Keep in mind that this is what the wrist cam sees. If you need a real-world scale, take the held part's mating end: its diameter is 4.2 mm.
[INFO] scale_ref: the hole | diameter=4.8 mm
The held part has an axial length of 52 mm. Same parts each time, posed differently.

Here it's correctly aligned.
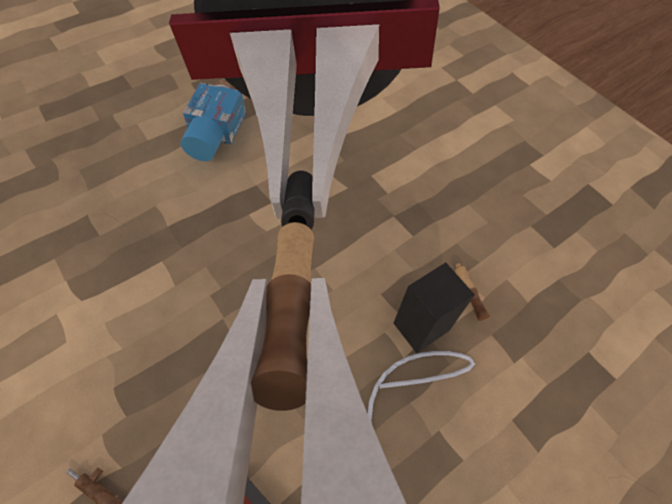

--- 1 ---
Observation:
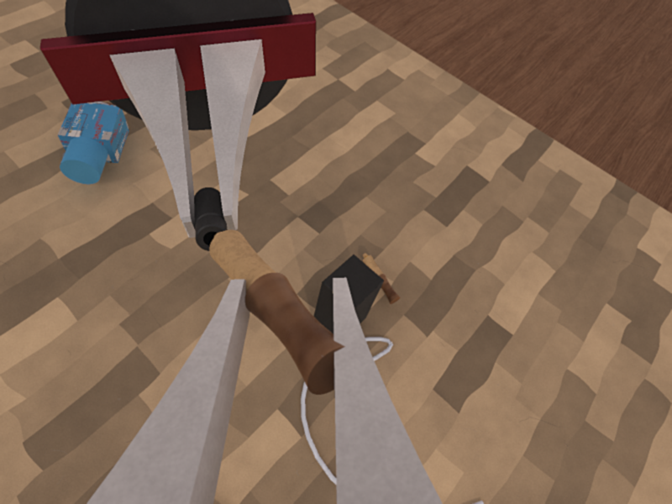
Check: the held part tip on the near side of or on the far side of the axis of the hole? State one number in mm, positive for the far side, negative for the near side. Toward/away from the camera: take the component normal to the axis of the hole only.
-5.7

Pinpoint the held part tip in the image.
[220, 237]

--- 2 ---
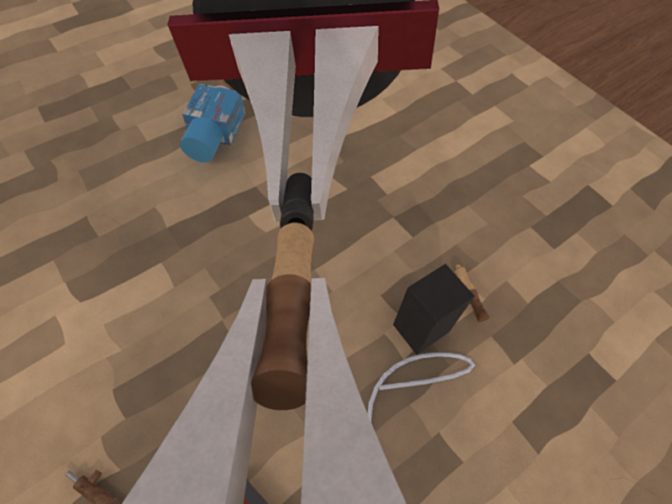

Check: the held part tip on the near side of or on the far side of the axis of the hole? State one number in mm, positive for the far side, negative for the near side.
-0.1

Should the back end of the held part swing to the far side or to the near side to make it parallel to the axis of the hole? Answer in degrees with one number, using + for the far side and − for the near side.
0.2

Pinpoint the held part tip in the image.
[296, 228]

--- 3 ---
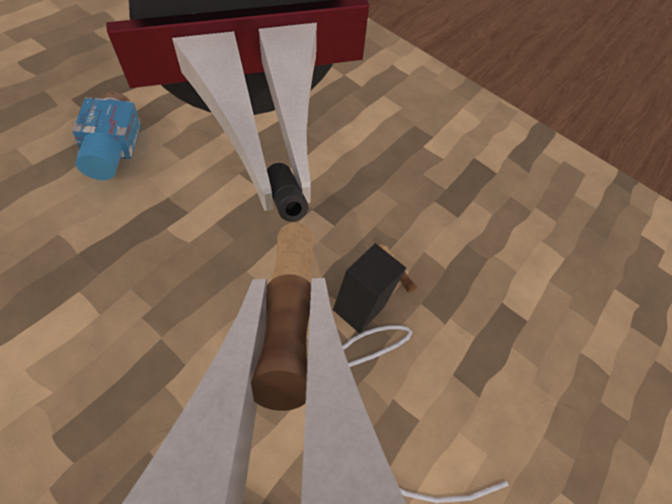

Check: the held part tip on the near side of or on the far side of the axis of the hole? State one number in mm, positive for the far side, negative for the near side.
-1.7

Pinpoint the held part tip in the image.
[296, 228]

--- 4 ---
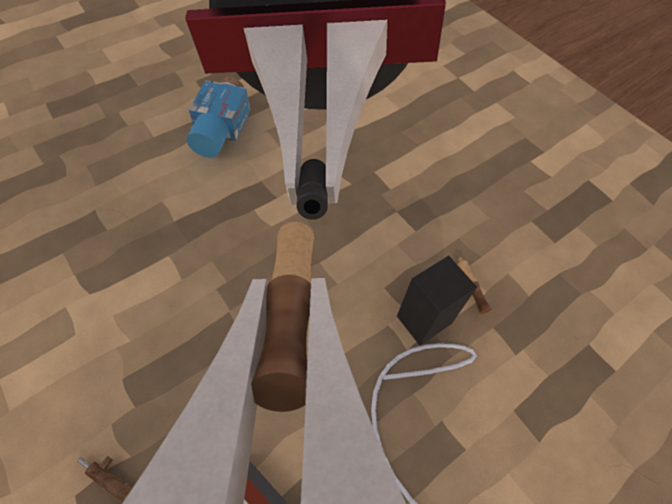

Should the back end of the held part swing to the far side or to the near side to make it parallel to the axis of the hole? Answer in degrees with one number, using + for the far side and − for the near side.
-0.9

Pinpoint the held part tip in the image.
[296, 227]

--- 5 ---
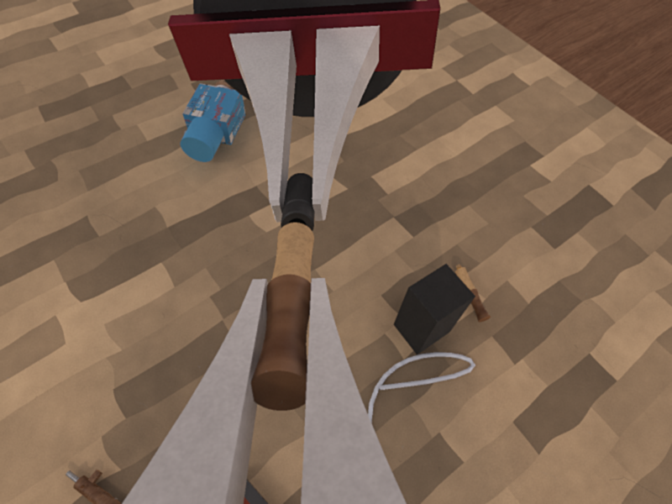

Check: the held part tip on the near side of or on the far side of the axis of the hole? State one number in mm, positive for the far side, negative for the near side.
-0.1

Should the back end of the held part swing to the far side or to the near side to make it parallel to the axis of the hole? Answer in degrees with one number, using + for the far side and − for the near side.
0.0

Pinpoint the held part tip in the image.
[296, 228]

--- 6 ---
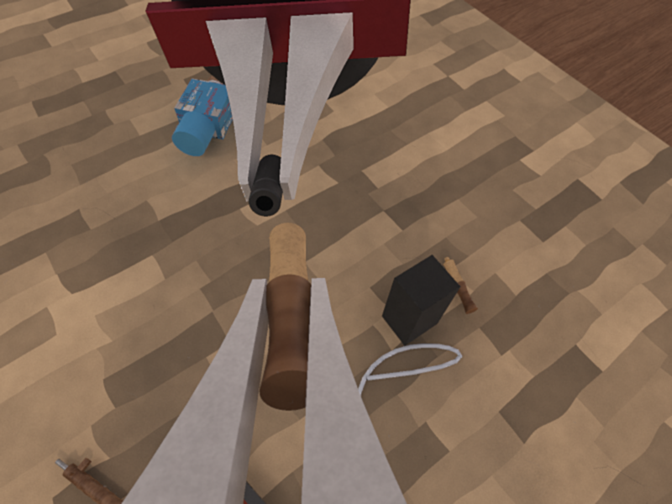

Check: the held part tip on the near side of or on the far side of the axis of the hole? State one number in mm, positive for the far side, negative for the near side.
1.4

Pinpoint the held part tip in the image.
[287, 228]

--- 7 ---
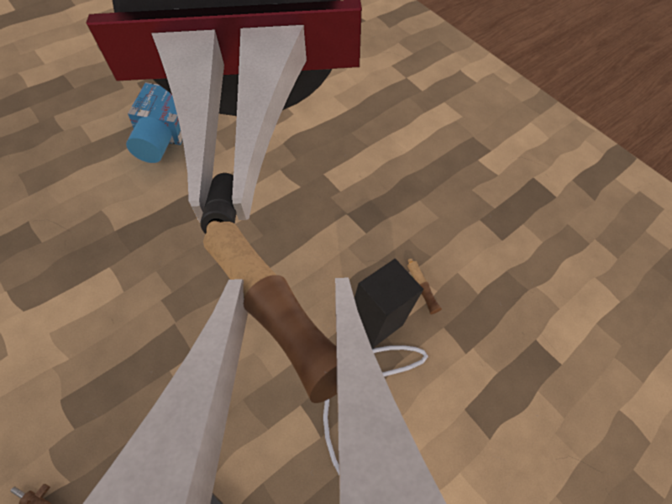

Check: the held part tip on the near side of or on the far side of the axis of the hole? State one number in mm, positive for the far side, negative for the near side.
-3.9

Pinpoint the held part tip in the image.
[213, 226]
